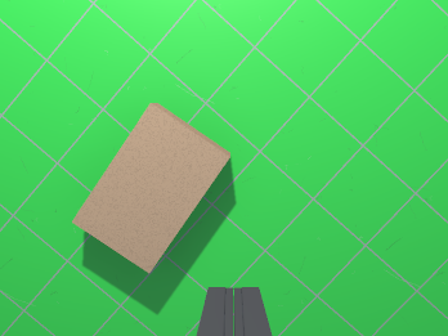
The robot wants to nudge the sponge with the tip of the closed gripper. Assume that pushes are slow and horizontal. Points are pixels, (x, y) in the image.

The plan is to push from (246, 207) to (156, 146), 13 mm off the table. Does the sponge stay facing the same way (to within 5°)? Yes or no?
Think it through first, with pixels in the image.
In the image, it goes mostly left.
The center of mass is at (153, 186).
The push's line passes above the center of mass.
Pushing left, above the center of mass, turns it counterclockwise.
Answer: No
